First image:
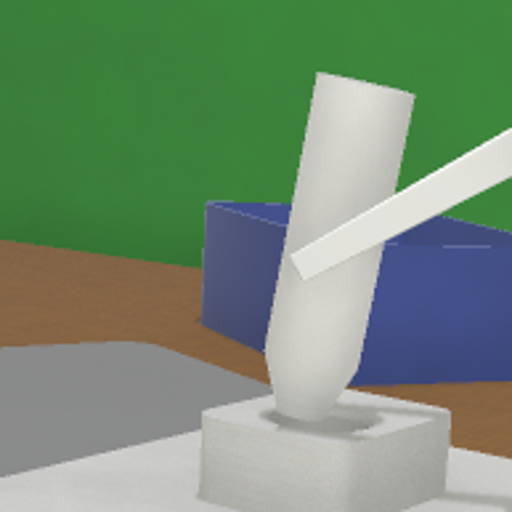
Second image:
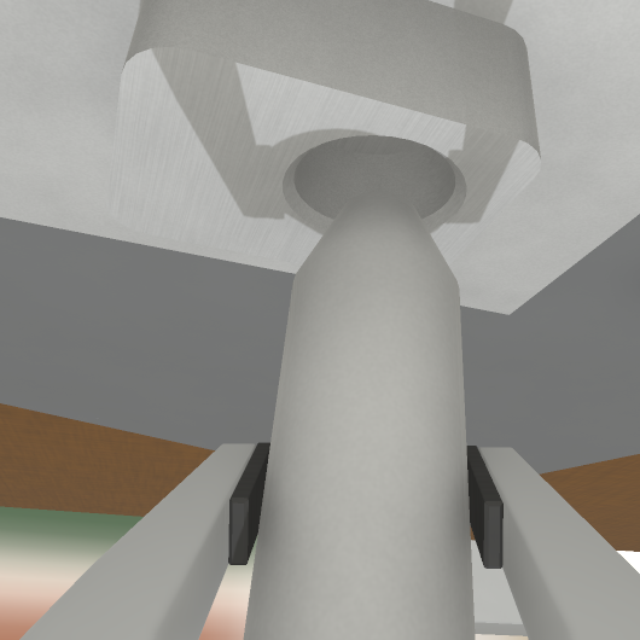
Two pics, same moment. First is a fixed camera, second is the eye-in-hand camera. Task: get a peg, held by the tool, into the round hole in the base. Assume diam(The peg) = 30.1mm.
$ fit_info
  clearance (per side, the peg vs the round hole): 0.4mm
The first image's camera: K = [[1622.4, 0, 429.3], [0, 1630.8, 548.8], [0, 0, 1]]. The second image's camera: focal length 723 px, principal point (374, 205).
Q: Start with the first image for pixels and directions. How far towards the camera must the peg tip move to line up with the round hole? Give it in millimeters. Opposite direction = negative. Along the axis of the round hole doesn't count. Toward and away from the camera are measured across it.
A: 0.6

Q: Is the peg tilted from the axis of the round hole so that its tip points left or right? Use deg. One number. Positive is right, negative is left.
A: -8

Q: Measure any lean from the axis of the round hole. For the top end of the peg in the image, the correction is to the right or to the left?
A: left

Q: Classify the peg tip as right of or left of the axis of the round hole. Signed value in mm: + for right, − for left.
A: -6.8

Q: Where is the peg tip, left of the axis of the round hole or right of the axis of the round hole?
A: left

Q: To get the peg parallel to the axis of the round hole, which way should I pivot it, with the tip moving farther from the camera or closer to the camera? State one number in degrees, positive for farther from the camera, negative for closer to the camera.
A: -1

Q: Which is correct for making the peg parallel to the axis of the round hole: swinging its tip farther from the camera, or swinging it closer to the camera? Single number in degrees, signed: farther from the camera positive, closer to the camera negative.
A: -1
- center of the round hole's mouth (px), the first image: (321, 419)
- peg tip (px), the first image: (300, 414)
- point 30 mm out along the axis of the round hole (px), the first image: (326, 326)
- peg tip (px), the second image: (379, 217)
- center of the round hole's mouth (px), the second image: (374, 193)
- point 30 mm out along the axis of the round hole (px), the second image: (369, 341)
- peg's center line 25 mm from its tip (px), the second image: (374, 326)
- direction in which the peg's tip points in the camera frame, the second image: [0.04, -0.75, 0.66]
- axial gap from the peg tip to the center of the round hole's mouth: 1.2 mm
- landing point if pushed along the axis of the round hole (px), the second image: (379, 212)
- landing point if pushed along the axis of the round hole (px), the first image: (300, 417)

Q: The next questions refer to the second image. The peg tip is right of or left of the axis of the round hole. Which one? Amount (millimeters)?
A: 1.1 mm right

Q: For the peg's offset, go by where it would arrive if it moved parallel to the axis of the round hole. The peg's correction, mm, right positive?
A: -1.1 mm
